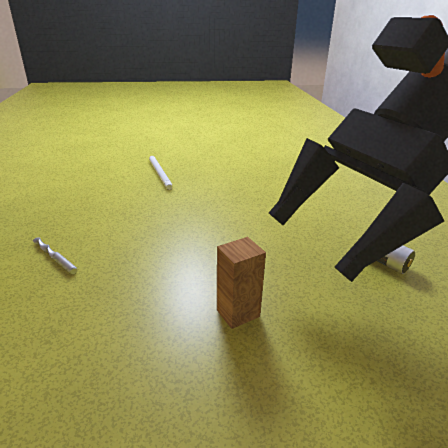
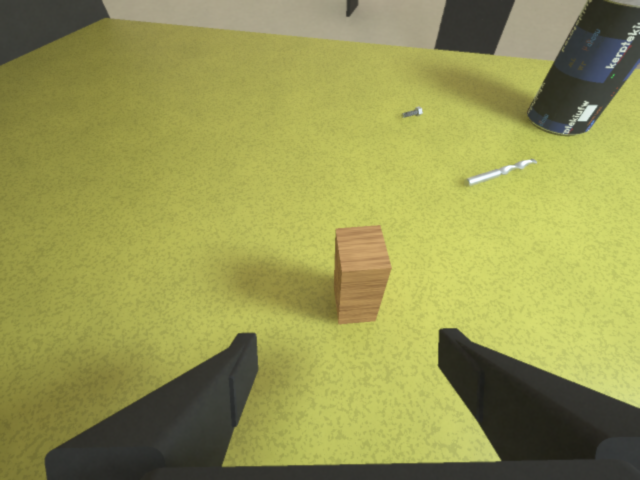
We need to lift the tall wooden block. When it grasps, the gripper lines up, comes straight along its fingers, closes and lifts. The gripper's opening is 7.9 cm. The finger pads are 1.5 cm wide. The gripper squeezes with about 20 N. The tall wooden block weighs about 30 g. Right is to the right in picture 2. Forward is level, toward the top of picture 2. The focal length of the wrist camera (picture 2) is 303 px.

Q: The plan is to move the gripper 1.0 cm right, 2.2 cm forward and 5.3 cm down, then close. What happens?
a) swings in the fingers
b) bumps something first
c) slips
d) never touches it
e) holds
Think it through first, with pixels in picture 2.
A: Open fingertips: (293, 344) and (421, 341)
Their height above the table: 1.1 cm
Way in: clear.
Between the pads: nothing. They close 1.6 cm to the side of it.
Answer: d
